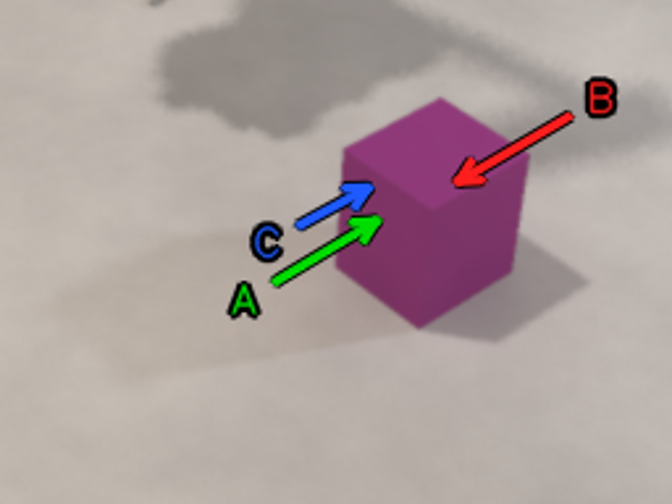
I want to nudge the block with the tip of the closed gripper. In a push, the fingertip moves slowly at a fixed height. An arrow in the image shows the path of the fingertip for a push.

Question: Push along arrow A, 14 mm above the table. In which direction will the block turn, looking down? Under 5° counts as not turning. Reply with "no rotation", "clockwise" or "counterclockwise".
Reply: clockwise
